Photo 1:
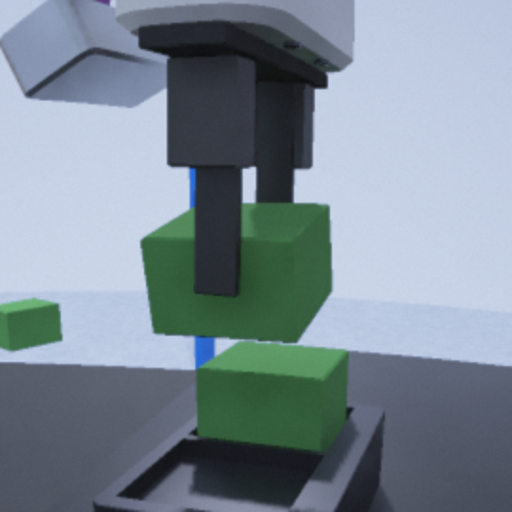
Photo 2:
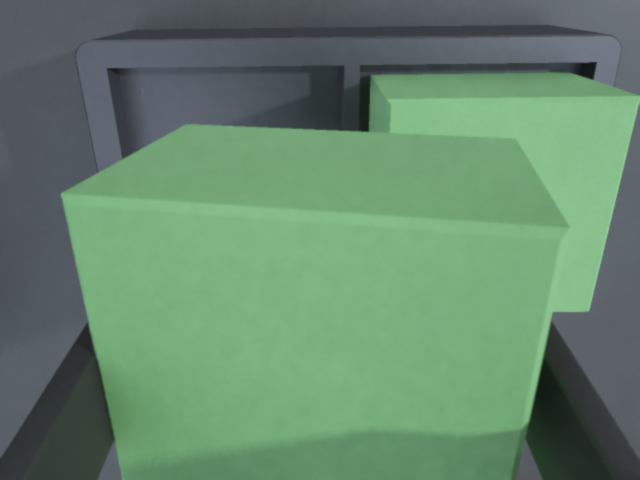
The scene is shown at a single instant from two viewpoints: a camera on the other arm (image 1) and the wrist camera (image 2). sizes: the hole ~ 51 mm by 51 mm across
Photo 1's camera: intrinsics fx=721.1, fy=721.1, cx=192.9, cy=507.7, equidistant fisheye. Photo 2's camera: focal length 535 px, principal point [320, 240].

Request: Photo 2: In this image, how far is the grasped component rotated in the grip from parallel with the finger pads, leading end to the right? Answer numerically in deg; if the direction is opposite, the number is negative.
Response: 10

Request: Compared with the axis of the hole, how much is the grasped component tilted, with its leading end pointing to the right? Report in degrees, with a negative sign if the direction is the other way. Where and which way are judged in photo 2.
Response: 11

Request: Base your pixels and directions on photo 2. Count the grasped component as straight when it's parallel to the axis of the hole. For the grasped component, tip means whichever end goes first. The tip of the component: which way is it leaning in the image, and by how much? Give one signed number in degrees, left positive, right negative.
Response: -11°

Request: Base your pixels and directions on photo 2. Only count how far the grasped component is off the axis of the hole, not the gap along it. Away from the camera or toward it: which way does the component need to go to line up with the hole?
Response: away

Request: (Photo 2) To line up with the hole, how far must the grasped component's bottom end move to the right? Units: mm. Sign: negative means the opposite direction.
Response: -22.3
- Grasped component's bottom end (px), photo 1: [247, 312]
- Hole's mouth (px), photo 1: [226, 474]
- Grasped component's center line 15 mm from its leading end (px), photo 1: [244, 267]
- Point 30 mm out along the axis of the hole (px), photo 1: [224, 381]
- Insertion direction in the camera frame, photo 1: [0.03, 0.90, 0.44]
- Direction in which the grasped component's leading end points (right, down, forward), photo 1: [0.11, 0.80, 0.58]
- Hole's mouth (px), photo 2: [234, 179]
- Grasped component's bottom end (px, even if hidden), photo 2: [340, 274]
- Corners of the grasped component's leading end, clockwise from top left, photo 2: [194, 128], [507, 142], [468, 401], [218, 370]
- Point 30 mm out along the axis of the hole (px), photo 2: [212, 232]
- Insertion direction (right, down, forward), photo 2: [-0.01, -0.43, 0.90]
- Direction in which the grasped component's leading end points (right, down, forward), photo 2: [0.18, -0.41, 0.89]
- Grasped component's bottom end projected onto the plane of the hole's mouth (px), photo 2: [331, 177]
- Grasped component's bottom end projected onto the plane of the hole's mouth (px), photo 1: [248, 449]

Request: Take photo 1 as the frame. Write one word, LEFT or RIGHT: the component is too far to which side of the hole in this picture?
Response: RIGHT
